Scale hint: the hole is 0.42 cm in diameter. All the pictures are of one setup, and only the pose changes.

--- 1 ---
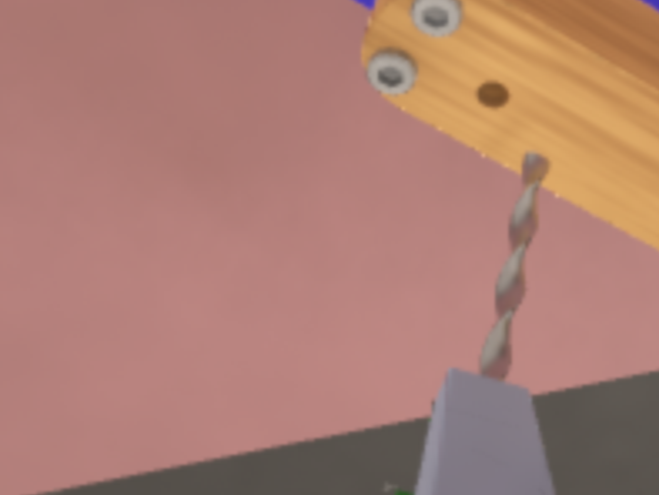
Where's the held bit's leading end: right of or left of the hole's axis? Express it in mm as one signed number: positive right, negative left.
7

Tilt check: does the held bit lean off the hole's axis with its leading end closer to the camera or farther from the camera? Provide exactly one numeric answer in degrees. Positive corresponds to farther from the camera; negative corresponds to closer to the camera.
-13.8

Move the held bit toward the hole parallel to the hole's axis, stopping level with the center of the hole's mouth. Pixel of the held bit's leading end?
[543, 109]

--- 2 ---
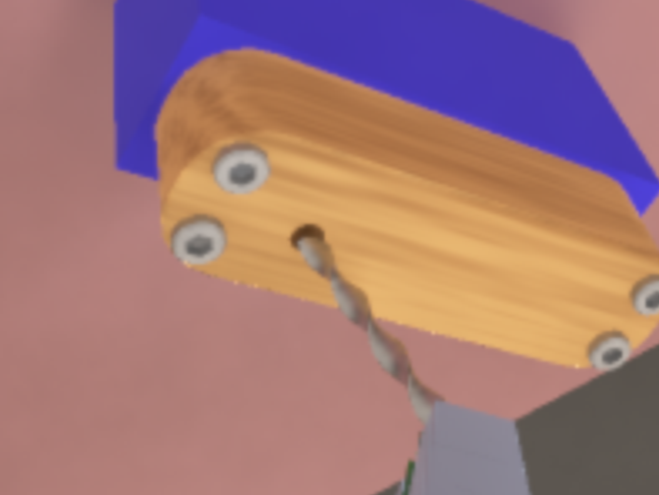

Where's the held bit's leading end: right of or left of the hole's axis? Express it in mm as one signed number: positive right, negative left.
0

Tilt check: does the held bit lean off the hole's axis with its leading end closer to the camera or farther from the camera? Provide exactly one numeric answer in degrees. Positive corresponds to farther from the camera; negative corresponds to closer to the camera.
-9.8

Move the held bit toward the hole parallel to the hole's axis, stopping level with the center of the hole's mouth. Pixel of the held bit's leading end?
[308, 237]

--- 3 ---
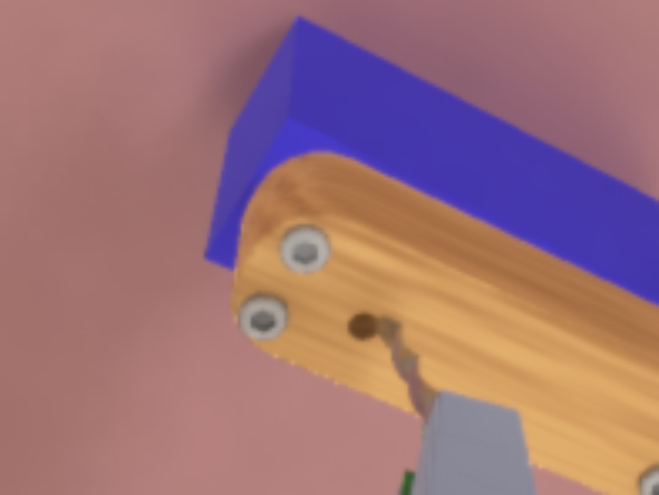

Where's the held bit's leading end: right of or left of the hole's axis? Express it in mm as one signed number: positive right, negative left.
3

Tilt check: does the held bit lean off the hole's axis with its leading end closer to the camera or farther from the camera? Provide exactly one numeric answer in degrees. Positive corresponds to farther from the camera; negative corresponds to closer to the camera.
5.9

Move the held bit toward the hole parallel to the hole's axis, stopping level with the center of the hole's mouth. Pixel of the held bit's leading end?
[387, 320]

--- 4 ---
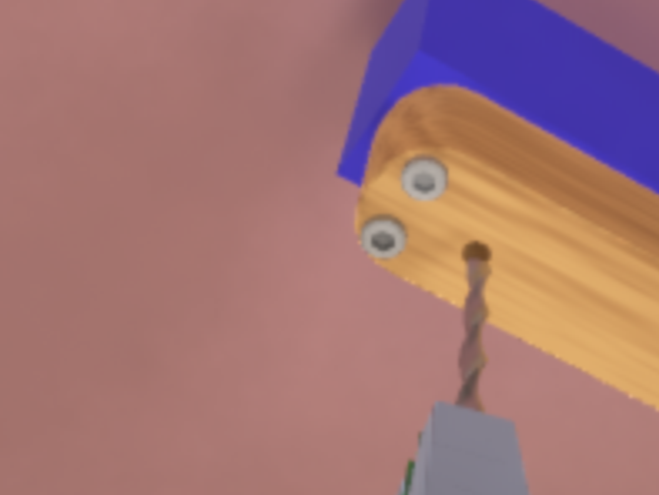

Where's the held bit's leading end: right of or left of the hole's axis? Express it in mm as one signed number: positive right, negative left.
1

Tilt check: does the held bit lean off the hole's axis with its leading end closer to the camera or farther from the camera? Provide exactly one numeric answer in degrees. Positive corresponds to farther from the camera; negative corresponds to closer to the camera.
0.0

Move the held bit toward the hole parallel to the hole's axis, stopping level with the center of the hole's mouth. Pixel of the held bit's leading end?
[482, 226]

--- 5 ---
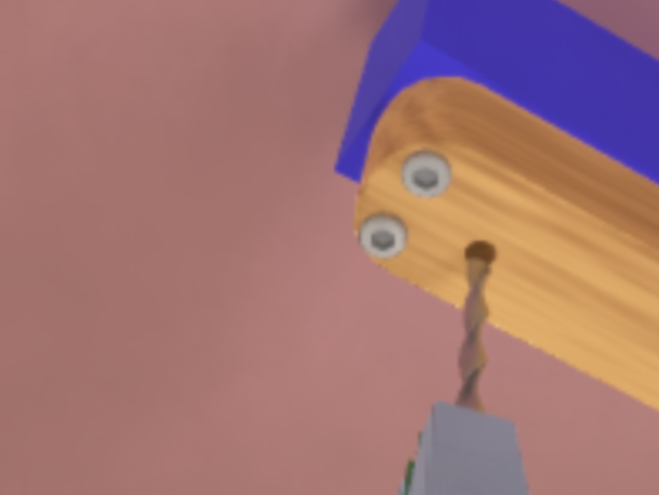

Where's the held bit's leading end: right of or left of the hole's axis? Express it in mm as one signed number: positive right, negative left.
0

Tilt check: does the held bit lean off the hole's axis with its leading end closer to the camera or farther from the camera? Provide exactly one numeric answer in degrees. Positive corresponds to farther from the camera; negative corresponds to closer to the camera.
0.0

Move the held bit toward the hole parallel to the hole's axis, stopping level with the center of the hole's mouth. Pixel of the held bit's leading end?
[480, 253]

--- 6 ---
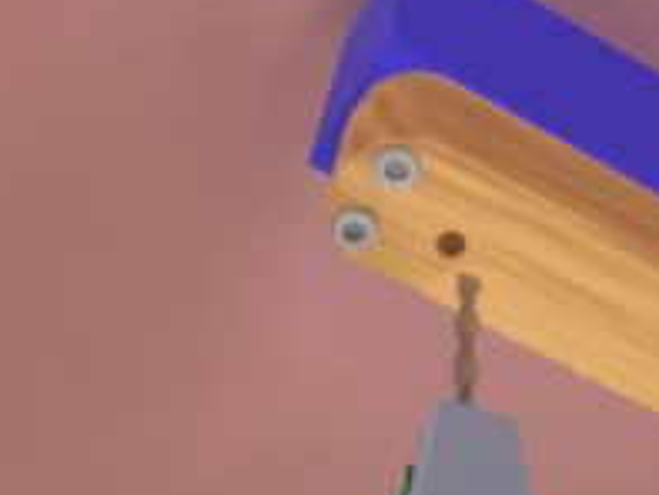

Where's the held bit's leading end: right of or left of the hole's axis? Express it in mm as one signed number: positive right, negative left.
3

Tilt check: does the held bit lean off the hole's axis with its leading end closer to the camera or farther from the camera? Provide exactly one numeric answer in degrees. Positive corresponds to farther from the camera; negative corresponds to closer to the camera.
3.1

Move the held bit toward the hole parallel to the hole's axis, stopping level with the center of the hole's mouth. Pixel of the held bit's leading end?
[471, 250]

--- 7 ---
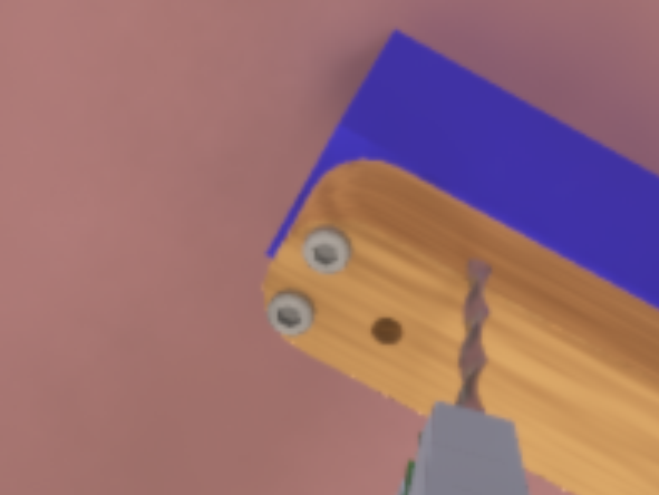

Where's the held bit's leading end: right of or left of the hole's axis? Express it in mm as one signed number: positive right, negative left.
9

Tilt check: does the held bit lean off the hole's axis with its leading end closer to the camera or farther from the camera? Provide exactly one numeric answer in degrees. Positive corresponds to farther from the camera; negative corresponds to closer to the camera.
-4.8

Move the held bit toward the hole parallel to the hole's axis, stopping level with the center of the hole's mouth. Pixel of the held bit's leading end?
[480, 263]

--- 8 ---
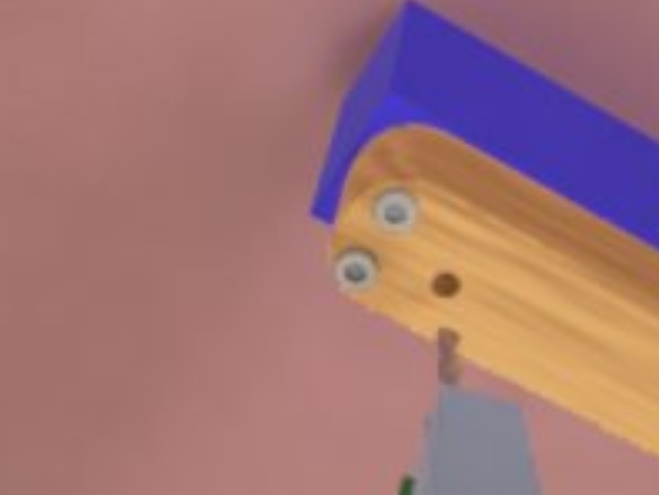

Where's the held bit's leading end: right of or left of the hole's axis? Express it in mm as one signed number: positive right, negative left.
1

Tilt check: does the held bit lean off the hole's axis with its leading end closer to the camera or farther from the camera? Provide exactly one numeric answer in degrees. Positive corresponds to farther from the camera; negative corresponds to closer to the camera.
9.3

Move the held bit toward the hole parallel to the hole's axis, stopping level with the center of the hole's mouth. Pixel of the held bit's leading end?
[452, 281]
